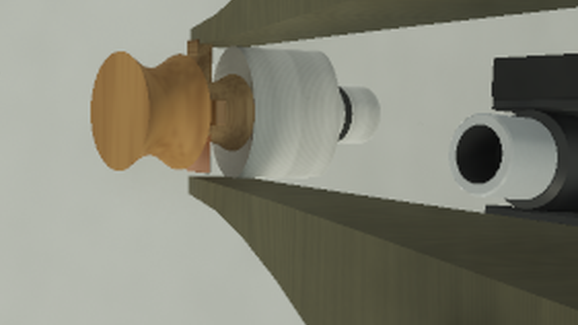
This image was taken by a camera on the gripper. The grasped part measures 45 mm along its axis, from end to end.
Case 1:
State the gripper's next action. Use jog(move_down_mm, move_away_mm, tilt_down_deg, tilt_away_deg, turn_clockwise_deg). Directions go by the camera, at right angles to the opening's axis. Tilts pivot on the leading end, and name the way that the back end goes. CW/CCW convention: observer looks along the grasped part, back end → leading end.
jog(4.5, -0.4, -5, 3, 0)
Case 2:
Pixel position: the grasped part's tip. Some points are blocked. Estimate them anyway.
(361,114)
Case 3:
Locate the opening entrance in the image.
(478,154)
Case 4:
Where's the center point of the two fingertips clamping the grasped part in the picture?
(212,111)
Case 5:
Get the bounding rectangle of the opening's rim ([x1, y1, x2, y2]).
[455, 124, 502, 184]
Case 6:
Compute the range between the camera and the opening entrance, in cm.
18.6 cm
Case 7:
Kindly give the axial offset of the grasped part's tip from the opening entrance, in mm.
25.9
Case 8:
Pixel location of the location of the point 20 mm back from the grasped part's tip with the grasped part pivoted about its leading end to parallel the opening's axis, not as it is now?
(258,102)
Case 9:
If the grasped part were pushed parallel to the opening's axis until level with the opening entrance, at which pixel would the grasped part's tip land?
(479,128)
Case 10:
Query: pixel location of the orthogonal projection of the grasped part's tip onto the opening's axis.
(359,142)
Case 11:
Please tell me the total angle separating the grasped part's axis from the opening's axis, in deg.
6
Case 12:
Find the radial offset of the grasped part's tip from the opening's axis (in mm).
4.6
